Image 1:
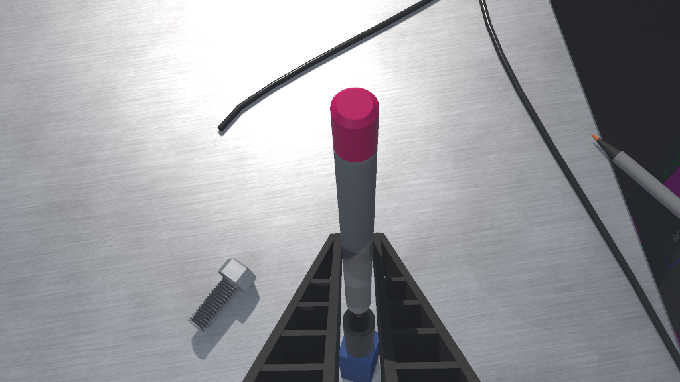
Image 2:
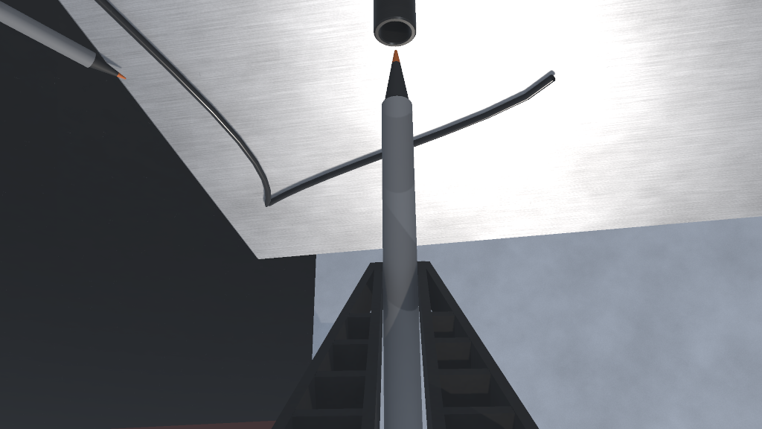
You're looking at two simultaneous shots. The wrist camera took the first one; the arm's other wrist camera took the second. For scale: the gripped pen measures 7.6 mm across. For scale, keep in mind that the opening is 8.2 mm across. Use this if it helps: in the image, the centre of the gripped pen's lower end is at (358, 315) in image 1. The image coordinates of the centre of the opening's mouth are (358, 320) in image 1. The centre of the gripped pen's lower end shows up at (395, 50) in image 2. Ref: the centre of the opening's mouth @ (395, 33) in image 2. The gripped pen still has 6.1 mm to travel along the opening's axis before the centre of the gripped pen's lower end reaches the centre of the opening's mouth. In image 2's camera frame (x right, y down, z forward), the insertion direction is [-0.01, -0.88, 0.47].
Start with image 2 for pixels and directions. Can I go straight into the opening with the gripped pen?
Yes. It's lined up and straight, so slide it straight in.
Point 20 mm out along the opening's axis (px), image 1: (358, 304)
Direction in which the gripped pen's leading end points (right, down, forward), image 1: [0.03, 0.41, 0.91]
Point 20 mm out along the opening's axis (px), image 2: (396, 93)
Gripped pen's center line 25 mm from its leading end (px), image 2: (397, 129)
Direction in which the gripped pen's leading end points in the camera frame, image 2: [-0.01, -0.88, 0.47]
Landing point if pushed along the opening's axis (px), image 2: (395, 33)
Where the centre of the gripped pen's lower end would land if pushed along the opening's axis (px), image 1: (358, 320)
